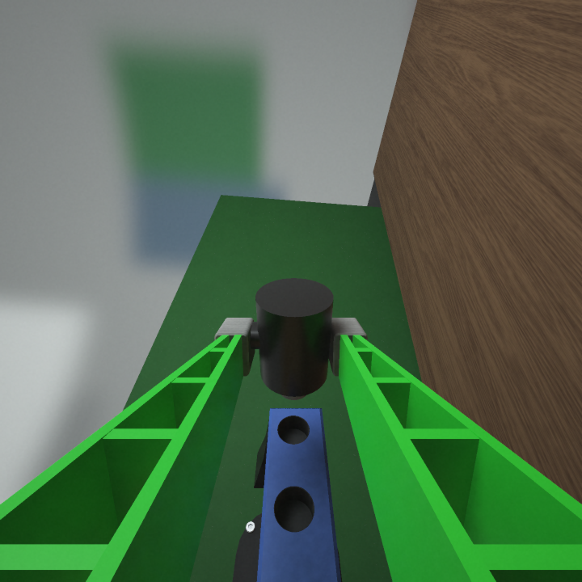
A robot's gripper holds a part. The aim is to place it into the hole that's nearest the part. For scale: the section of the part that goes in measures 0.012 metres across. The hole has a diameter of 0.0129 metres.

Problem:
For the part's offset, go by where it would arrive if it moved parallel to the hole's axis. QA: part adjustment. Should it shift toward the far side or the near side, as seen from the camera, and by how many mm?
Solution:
Far side, 1.7 mm
